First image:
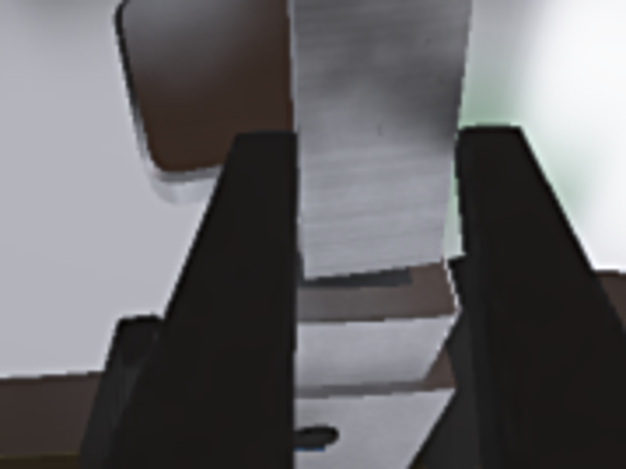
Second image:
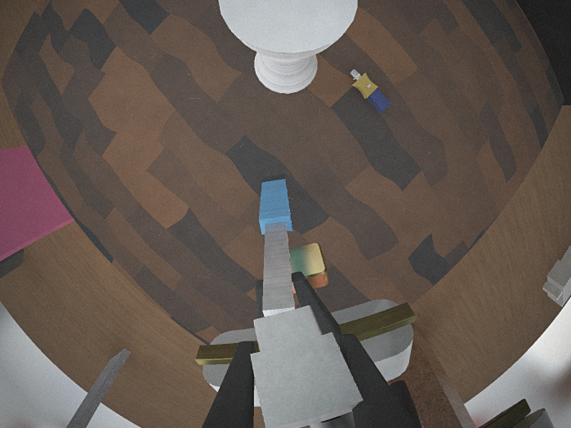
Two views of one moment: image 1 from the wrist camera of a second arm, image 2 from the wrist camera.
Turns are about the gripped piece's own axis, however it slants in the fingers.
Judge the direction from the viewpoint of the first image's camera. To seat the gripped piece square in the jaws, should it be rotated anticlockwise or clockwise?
anticlockwise
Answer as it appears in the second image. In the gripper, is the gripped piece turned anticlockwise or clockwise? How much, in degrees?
anticlockwise, 7°
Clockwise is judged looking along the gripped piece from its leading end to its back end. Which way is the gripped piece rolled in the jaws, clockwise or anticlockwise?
clockwise
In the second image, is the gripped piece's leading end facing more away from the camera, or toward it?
away
